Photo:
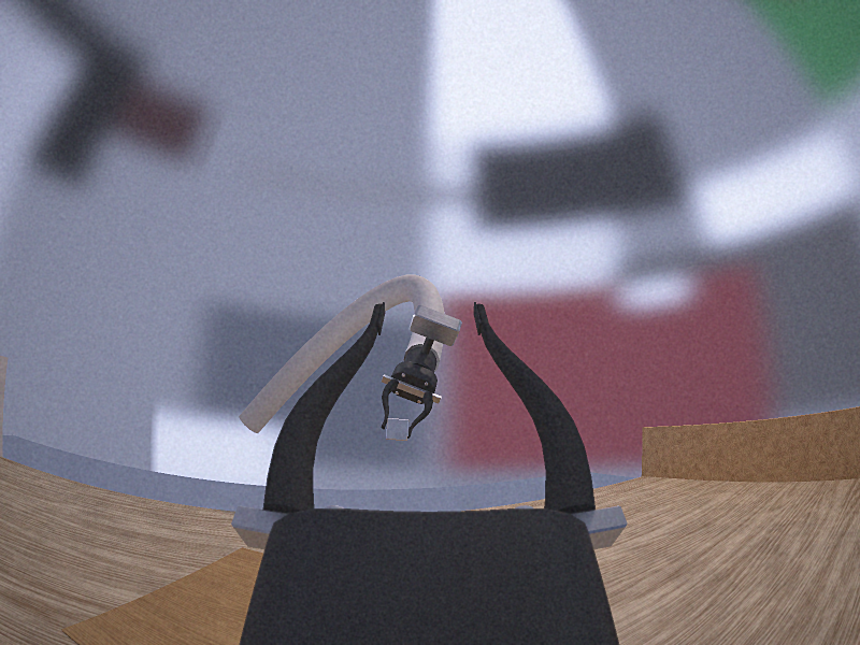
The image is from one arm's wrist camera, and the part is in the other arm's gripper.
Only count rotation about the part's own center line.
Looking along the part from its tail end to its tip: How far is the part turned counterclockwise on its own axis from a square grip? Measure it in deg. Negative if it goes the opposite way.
-16
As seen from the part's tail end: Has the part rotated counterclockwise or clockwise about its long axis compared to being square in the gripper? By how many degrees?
16 deg clockwise
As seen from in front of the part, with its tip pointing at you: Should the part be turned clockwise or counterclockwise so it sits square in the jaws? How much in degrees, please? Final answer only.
16 deg clockwise
